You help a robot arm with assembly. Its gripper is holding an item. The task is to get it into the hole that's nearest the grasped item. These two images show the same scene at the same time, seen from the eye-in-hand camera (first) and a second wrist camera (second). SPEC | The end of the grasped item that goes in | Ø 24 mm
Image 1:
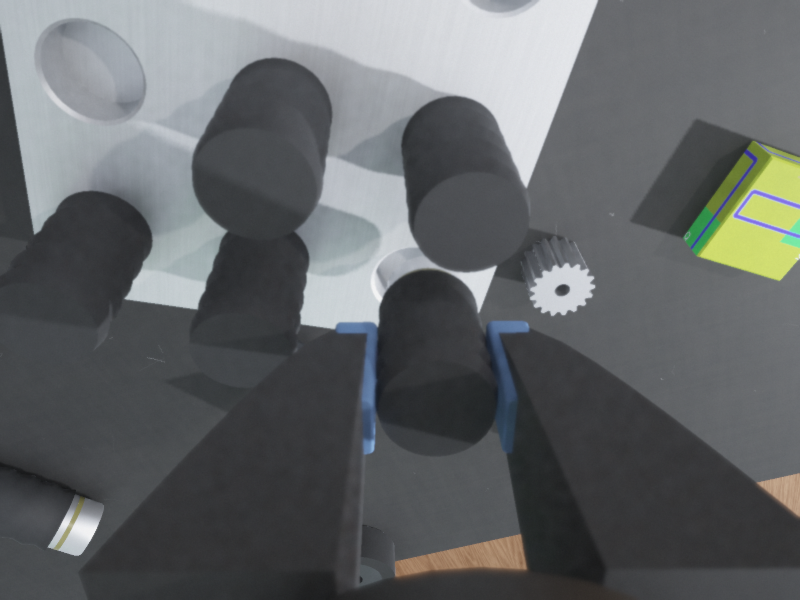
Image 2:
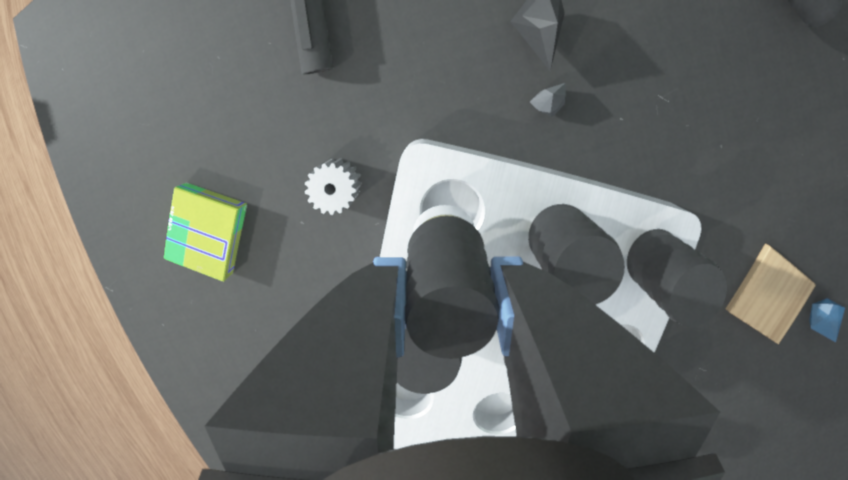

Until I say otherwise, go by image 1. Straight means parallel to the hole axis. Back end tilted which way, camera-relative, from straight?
Toward the camera.
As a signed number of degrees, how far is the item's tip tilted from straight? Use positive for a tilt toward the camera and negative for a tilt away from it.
-10°
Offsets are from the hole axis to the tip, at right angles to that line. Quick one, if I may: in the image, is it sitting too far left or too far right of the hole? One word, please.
right
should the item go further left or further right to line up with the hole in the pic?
further left
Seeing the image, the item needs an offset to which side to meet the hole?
The left
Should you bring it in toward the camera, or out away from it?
Out away from it
